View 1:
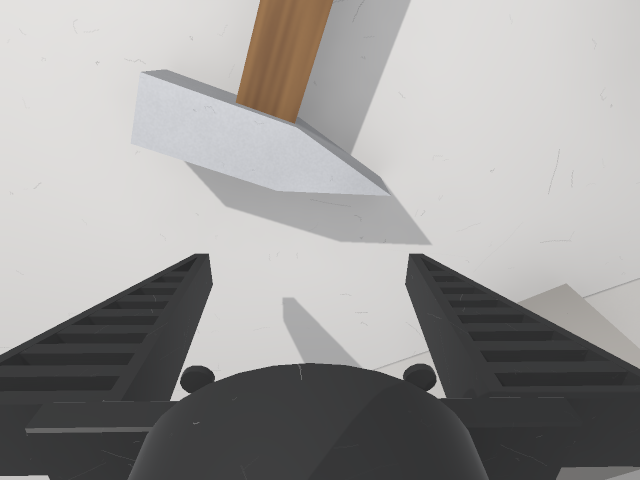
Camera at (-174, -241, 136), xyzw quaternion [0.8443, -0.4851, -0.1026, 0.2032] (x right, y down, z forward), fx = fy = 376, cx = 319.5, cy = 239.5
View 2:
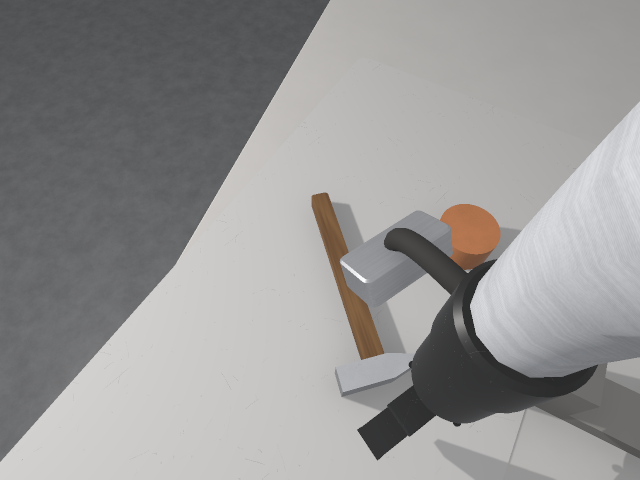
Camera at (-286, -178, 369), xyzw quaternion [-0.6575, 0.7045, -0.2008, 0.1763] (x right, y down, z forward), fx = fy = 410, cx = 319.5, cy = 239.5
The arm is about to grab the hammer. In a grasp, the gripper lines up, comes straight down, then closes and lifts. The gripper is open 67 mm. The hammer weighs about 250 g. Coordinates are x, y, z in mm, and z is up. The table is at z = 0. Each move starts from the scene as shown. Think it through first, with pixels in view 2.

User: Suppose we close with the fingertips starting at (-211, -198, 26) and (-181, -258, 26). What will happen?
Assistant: Open fingertips: (331, 377) and (397, 336)
Their height above the table: 26 mm
Way in: clear.
Between the pads: nothing. They close 5 mm short of it.
Answer: The fingers miss it, and close on air.

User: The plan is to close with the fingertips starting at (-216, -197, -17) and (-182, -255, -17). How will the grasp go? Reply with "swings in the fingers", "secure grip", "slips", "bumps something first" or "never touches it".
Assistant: Open fingertips: (329, 393) and (387, 351)
Their height above the table: -17 mm
Way in: a finger hits the table at (388, 339).
Answer: bumps something first
